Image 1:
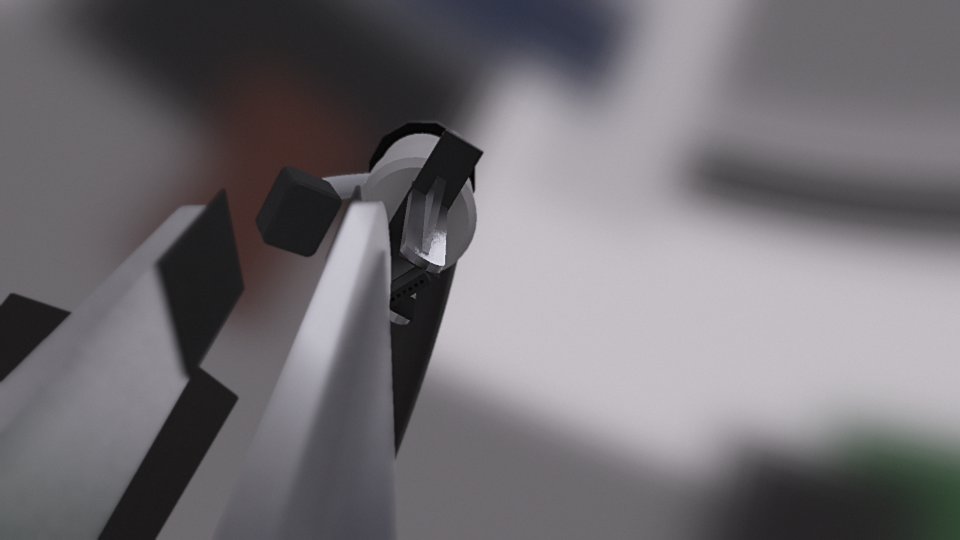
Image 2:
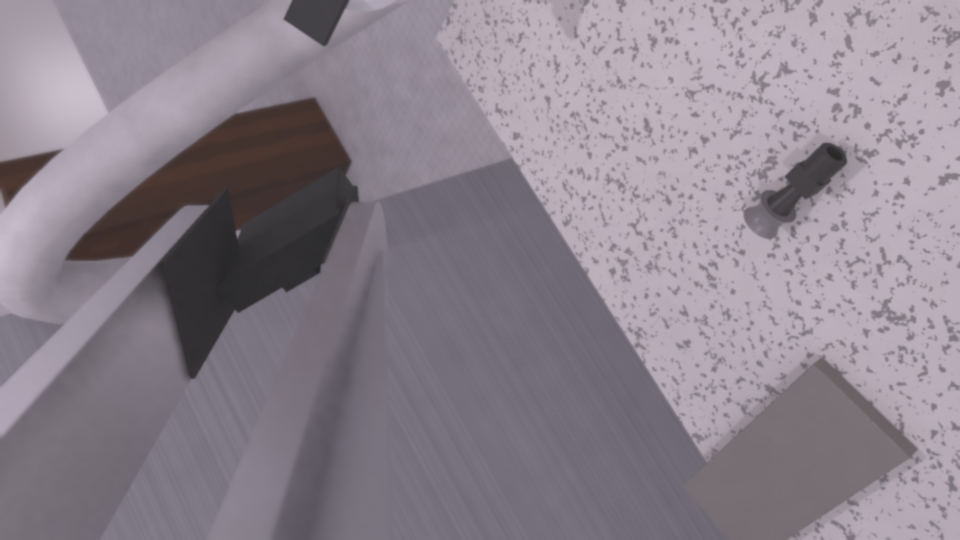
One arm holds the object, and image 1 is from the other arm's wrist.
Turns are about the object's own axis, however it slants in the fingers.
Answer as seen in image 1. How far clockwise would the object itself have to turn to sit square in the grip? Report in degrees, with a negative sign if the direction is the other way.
-28
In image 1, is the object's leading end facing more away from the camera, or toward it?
toward
